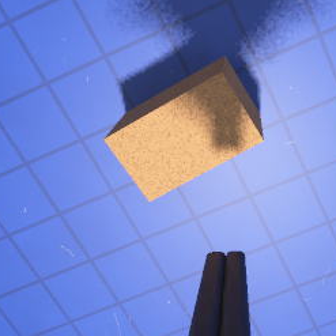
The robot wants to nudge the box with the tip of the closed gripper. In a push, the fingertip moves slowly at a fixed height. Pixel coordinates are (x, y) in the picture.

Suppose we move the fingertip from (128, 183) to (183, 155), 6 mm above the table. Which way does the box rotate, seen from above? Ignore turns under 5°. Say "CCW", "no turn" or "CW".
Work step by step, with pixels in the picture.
In the picture, it goes mostly right.
The center of mass is at (188, 125). Projected to the push's height, it's at (191, 116).
The push's line passes below the center of mass.
Pushing right, below the center of mass, turns it counterclockwise.
Answer: CCW
